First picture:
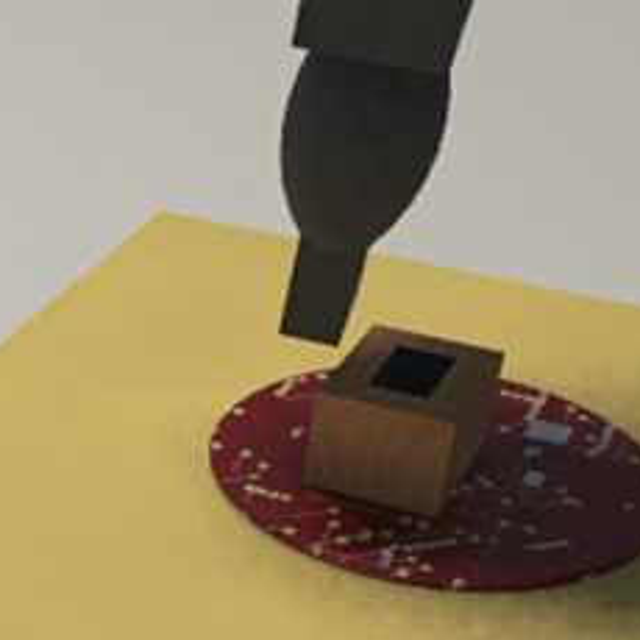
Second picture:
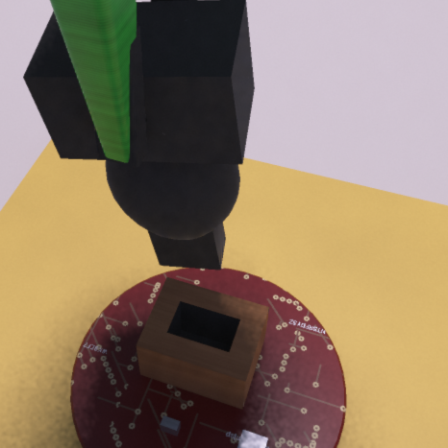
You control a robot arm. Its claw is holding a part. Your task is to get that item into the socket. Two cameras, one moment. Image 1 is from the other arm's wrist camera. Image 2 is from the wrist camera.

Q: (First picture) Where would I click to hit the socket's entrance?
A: [412, 371]
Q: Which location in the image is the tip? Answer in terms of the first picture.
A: [317, 316]
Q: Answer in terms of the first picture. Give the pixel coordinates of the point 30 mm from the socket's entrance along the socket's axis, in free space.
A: [448, 189]
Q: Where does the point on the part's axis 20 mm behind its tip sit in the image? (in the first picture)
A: [345, 200]
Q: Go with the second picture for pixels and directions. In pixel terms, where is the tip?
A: [193, 253]
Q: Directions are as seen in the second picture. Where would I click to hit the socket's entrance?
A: [203, 325]
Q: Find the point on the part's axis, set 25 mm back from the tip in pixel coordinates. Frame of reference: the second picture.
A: [178, 195]
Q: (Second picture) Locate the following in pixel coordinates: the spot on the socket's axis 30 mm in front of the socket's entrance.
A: [204, 257]
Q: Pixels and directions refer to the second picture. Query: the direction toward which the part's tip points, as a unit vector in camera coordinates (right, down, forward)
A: [0.17, 0.61, 0.77]
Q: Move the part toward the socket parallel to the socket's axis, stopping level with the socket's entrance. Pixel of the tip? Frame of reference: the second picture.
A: [193, 273]
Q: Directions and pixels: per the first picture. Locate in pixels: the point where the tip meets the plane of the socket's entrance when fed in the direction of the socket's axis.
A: [309, 370]
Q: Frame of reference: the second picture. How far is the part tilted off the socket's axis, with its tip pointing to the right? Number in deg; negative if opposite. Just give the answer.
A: 8
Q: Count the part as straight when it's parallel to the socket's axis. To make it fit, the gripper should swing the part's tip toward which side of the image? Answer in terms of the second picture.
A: Left
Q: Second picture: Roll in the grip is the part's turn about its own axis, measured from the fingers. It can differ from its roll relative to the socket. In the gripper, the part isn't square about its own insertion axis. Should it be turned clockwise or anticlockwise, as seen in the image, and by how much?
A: clockwise, 9°
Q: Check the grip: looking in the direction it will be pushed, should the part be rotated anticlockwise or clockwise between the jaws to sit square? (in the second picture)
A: It should be rotated clockwise between the jaws.
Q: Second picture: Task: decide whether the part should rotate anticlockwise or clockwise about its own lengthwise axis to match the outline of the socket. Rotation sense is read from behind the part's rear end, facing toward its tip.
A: clockwise
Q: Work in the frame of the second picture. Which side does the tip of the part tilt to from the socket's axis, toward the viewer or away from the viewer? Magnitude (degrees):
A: 3 degrees away
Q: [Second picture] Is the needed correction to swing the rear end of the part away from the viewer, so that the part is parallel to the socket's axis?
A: yes
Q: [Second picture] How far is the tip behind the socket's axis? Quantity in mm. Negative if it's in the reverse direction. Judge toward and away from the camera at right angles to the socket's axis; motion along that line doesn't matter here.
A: 16.2
